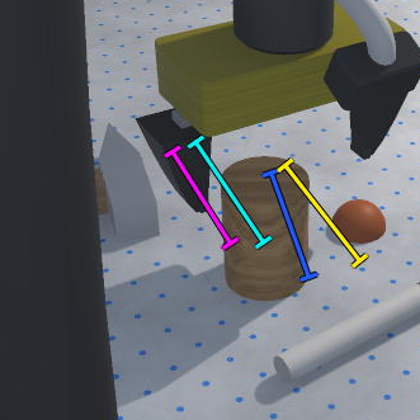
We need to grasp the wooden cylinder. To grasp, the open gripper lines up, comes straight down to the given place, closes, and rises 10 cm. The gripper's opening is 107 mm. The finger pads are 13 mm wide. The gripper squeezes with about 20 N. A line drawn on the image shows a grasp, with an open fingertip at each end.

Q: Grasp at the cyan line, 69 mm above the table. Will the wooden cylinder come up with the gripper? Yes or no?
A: No
